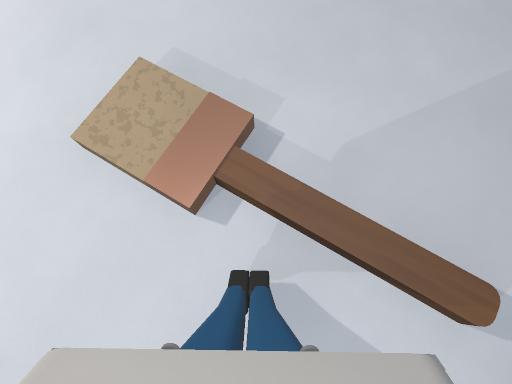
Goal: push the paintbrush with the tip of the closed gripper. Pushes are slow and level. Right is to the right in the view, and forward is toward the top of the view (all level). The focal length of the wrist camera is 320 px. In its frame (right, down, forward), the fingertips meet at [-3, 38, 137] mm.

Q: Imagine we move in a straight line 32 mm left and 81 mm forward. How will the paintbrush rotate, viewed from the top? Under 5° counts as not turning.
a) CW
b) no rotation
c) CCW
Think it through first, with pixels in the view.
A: The push goes from [249, 280] to [188, 115].
In the view, it goes mostly up.
The center of mass is at [231, 168].
The push's line passes left of the center of mass.
Pushing up, left of the center of mass, turns it clockwise.
Answer: a

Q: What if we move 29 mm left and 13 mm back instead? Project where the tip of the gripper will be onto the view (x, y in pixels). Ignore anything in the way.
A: [180, 312]

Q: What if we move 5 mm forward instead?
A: [249, 269]
